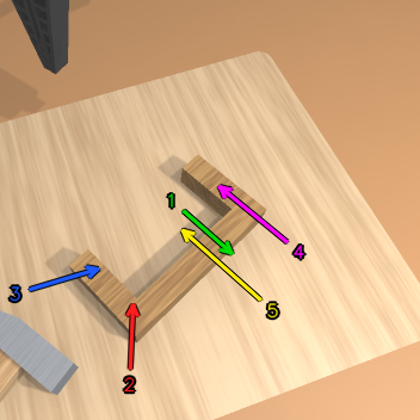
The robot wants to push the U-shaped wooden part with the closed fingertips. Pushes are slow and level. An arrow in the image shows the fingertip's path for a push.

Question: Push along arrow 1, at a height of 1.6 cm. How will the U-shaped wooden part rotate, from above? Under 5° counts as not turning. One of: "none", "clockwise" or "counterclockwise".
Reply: clockwise
